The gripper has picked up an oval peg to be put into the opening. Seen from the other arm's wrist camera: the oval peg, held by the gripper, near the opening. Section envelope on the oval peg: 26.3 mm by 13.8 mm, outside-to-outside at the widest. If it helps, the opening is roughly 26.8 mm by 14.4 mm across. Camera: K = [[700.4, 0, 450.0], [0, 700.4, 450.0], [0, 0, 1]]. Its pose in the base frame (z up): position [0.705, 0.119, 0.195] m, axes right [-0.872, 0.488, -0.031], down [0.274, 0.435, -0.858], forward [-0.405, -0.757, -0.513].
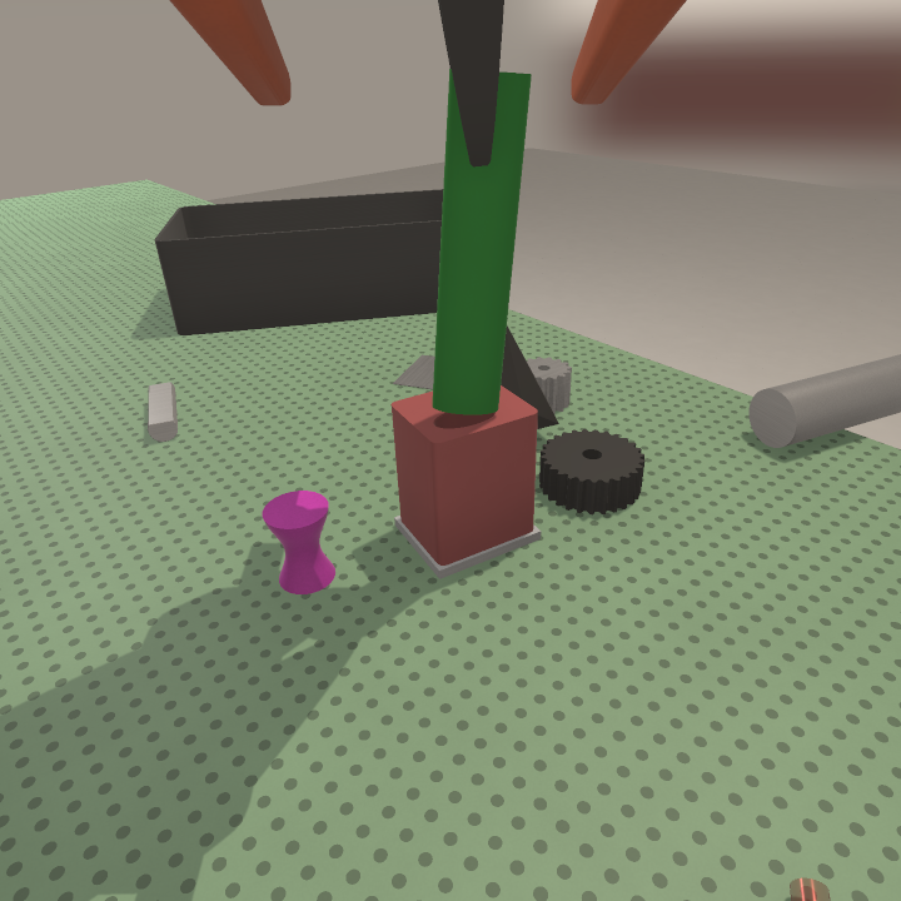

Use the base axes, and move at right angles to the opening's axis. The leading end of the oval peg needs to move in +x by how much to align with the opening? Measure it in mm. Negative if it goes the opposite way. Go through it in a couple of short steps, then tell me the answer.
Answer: Move right ≈ 0.0 mm, along [-0.87, 0.50, 0.00]
Move away from the camera ≈ 0.1 mm, along [-0.50, -0.87, 0.00]
x: 0.0 × -0.87 + 0.1 × -0.5 = 0.0 mm
Final answer: 0.0
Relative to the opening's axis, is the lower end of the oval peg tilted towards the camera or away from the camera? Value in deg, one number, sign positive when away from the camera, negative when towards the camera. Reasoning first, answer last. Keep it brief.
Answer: If it were straight, the oval peg would be seen about 63° from end-on
It's seen about 66° from end-on
Its top leans 66 - 63 = 3° away from the camera, so its lower end points towards the camera
Final answer: -3
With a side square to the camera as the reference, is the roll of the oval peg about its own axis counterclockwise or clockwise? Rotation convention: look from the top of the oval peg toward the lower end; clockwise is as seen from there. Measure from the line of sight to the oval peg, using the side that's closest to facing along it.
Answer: Counterclockwise
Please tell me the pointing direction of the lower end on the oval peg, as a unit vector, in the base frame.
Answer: [0.11, 0.01, -0.99]
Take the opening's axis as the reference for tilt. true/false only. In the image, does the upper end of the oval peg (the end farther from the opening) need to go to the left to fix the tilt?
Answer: true
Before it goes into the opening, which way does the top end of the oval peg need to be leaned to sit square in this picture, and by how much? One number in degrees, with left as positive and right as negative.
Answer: 5°
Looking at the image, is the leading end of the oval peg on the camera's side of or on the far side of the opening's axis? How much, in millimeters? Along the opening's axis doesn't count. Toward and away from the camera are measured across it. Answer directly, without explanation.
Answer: Camera's side, 0.1 mm
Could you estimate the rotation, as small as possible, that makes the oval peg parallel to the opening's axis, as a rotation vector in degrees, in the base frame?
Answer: [-1, 6, 0]
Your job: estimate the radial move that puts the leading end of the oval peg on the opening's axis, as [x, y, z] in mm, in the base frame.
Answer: [-0.1, -0.1, 0.0]
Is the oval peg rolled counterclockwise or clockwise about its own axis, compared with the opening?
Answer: Clockwise
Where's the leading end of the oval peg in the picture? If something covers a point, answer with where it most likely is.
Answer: (465, 407)
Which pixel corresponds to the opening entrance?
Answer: (465, 416)
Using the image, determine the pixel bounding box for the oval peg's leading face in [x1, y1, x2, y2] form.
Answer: [432, 400, 498, 414]
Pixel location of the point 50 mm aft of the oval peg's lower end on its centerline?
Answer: (474, 281)
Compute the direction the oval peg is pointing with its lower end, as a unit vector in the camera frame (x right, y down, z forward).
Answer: [-0.06, 0.89, 0.46]
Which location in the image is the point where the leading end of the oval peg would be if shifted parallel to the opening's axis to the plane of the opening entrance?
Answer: (465, 416)
